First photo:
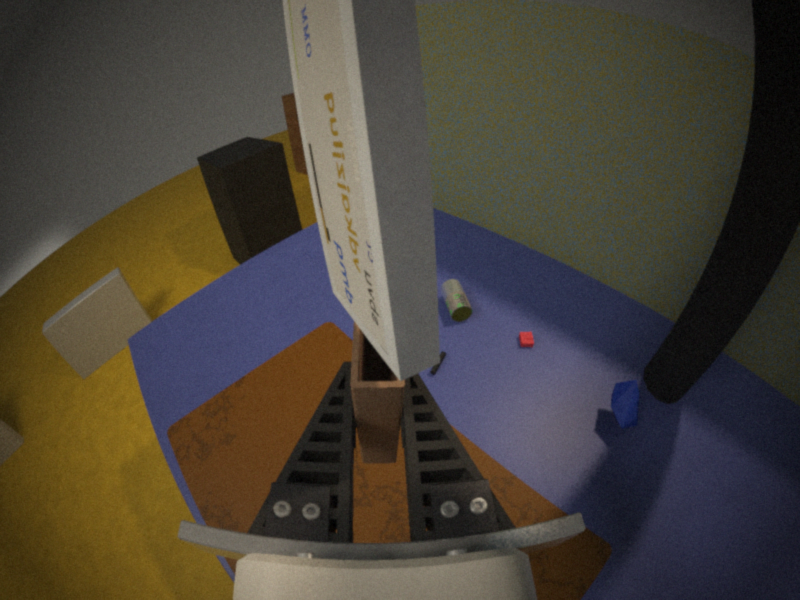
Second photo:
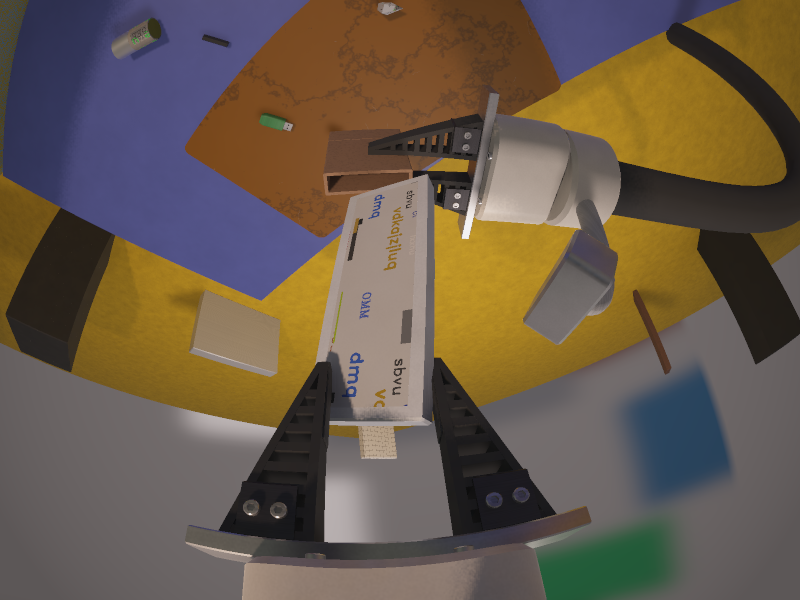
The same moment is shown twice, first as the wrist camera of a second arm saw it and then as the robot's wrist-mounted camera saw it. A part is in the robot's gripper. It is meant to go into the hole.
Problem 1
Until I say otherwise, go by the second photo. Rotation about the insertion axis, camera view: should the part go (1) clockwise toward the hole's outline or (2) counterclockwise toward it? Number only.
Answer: 1
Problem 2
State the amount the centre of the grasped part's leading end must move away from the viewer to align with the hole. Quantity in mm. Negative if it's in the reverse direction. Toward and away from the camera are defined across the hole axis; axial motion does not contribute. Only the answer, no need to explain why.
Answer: -1
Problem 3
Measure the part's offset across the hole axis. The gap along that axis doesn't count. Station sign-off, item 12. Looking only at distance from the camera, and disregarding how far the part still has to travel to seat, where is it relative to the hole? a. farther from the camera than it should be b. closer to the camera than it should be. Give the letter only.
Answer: a
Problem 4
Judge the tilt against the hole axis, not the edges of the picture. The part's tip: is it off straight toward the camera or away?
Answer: Toward, by 7°.
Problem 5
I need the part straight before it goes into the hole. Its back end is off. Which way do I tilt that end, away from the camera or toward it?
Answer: Toward the camera.
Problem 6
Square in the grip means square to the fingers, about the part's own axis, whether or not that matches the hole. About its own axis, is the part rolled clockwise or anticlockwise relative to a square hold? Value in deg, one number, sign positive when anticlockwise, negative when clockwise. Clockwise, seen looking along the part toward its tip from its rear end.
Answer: +26
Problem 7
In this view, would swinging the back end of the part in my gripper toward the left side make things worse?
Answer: Yes
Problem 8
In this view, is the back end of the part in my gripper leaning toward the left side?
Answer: Yes
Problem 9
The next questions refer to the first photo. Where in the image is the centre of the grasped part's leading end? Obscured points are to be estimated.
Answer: (377, 324)
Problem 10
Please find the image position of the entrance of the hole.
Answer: (377, 321)
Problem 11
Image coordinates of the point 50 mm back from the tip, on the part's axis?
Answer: (348, 140)
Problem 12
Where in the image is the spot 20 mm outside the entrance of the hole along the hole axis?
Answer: (376, 273)
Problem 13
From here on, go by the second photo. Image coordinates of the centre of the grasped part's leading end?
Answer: (391, 191)
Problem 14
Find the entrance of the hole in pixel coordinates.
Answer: (368, 182)
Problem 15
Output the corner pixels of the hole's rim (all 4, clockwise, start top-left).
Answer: (326, 176), (409, 172), (408, 188), (328, 192)
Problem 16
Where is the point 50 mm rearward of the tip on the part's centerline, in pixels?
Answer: (383, 260)
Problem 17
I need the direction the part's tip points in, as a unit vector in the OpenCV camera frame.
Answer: [0.06, -0.85, 0.52]
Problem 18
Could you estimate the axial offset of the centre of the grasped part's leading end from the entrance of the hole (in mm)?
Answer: 12 mm
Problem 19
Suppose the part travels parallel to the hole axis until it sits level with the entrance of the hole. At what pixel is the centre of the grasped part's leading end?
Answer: (389, 181)
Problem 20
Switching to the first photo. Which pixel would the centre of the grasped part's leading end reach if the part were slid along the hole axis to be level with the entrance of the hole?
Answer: (377, 350)
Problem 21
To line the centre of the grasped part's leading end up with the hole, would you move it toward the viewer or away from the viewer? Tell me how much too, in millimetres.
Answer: Away, 12 mm
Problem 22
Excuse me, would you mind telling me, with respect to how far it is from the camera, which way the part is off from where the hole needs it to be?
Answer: Too near the camera
